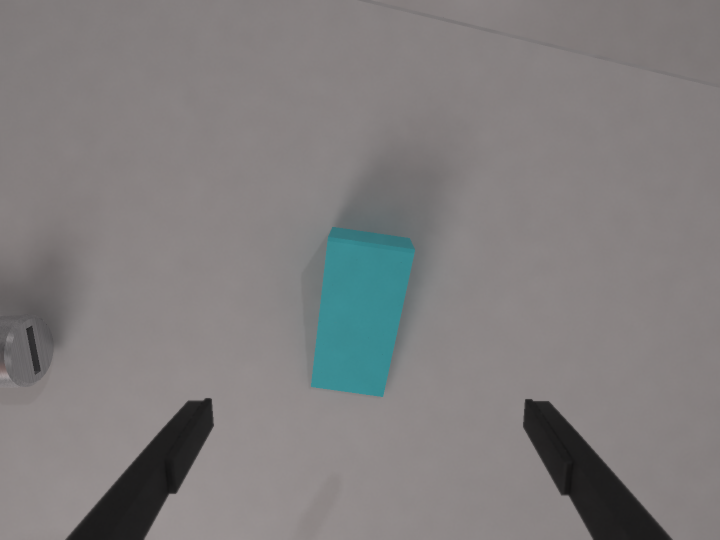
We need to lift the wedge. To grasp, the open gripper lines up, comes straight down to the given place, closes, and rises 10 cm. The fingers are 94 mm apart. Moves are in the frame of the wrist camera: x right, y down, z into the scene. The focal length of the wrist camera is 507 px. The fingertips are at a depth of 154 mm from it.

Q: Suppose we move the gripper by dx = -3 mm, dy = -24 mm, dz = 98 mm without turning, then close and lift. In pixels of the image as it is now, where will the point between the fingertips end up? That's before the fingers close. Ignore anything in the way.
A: [358, 308]

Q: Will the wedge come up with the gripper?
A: No.

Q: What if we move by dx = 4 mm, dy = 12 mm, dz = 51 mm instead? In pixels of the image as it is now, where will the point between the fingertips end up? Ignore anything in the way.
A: [376, 406]

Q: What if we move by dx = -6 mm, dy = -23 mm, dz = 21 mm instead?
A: [348, 328]

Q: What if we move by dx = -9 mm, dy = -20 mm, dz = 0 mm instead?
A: [339, 346]

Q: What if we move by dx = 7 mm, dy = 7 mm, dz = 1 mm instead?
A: [391, 436]
